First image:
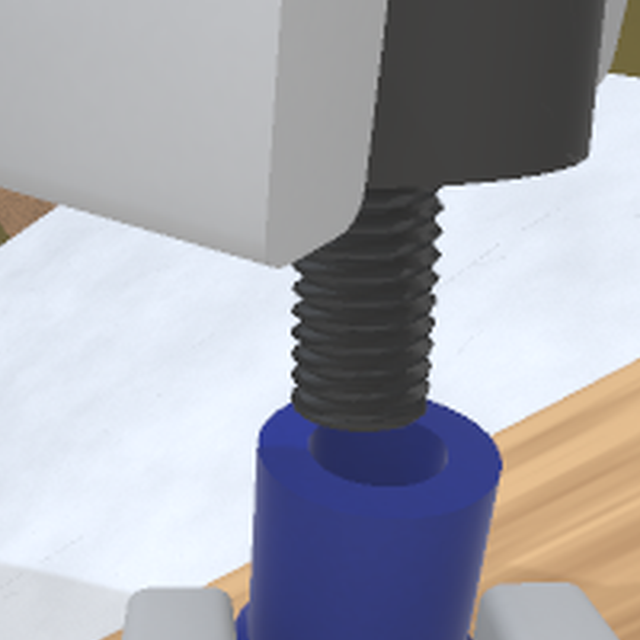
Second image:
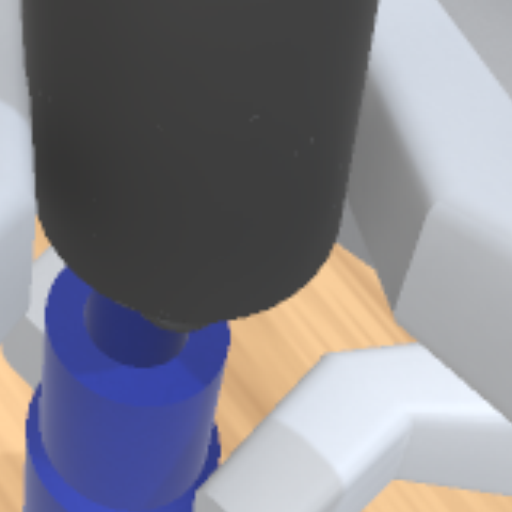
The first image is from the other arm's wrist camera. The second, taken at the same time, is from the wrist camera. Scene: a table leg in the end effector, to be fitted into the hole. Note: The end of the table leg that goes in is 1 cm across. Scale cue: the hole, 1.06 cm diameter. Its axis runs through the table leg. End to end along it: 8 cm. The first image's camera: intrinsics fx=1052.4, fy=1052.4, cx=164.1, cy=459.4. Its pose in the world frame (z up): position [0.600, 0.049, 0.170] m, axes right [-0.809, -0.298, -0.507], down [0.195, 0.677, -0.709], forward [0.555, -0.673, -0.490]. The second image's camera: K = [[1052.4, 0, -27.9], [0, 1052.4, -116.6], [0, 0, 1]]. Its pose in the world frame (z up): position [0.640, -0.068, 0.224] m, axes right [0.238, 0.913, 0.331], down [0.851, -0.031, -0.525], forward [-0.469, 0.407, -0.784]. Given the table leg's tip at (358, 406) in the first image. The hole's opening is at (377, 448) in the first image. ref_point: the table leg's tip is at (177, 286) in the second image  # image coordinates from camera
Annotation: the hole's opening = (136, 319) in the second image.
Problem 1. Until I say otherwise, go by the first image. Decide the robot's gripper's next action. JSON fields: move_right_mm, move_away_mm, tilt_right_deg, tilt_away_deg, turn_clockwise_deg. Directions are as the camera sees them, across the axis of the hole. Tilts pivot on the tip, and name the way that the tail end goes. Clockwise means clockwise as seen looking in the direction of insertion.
{"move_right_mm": 1.7, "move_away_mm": 3.2, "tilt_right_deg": 3, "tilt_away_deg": -7, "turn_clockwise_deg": 0}
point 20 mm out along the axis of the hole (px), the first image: (408, 194)
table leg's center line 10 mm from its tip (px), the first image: (365, 270)
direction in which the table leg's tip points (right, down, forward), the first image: [0.03, 0.91, 0.42]
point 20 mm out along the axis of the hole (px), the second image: (153, 183)
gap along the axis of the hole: 5.3 mm
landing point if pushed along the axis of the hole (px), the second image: (172, 319)
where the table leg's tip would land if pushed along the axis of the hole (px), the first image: (352, 467)
